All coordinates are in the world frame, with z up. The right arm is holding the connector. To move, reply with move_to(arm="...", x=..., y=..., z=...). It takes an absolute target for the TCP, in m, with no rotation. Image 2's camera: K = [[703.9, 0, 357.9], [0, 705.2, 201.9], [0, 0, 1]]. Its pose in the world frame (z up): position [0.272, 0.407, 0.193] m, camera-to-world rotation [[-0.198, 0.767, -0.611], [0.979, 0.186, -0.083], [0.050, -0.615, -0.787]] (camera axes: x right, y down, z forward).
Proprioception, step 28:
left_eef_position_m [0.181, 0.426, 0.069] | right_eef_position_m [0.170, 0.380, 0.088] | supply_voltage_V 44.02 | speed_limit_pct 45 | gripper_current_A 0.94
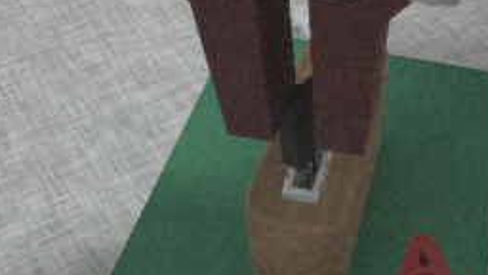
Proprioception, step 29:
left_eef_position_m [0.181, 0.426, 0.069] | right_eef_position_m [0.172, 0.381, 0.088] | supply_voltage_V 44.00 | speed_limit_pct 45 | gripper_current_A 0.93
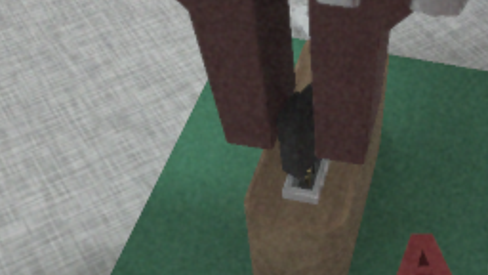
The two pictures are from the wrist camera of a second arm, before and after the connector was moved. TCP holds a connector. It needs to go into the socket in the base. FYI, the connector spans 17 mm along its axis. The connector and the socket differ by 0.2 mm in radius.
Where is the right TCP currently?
[0.172, 0.381, 0.088]
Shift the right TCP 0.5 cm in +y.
move_to(arm="right", x=0.172, y=0.386, z=0.088)
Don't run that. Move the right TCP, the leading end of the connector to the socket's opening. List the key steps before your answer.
Now at [0.172, 0.381, 0.088]
Move by [0.000, 0.000, -0.003]
x: 0.172 + 0.000 = 0.172
y: 0.381 + 0.000 = 0.381
z: 0.088 - 0.003 = 0.085
So: move_to(arm="right", x=0.172, y=0.381, z=0.085)
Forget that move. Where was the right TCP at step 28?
[0.170, 0.380, 0.088]
